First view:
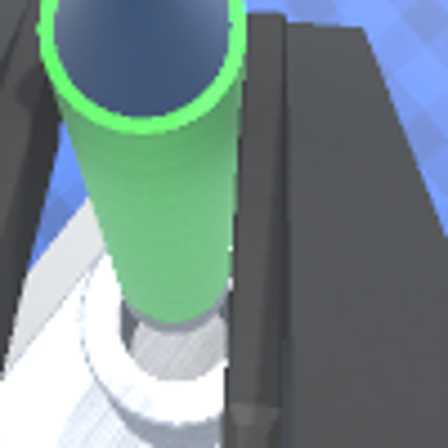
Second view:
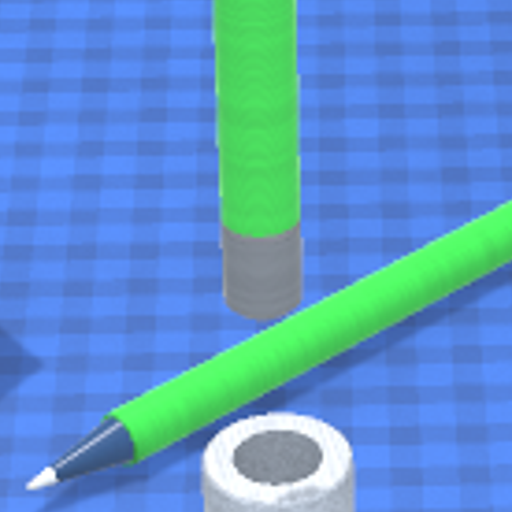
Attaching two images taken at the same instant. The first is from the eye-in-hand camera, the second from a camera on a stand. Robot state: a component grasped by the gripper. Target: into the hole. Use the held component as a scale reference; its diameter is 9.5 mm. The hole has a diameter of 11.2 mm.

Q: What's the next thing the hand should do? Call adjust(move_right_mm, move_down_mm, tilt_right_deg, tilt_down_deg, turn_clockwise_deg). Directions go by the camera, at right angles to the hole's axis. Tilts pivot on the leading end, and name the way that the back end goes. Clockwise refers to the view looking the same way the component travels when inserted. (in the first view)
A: adjust(0.0, 1.6, 0, 0, 0)
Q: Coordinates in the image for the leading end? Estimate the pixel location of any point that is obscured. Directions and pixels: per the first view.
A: [174, 276]
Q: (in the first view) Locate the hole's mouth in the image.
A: [177, 319]
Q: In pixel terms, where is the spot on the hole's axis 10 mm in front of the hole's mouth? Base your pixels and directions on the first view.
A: [176, 309]
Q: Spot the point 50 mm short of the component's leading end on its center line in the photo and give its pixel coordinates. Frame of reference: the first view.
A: [164, 198]
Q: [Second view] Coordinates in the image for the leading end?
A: [263, 302]
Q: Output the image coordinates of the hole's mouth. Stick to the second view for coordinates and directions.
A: [277, 457]
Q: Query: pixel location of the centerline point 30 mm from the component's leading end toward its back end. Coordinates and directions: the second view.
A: [257, 92]
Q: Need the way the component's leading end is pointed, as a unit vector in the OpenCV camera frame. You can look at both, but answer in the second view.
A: [-0.03, 0.85, 0.52]
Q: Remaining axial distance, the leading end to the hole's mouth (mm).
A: 22.8 mm
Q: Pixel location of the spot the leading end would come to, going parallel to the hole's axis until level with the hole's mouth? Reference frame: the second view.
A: [267, 452]
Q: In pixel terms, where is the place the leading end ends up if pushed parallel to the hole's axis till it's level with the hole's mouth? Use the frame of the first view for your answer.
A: [177, 301]
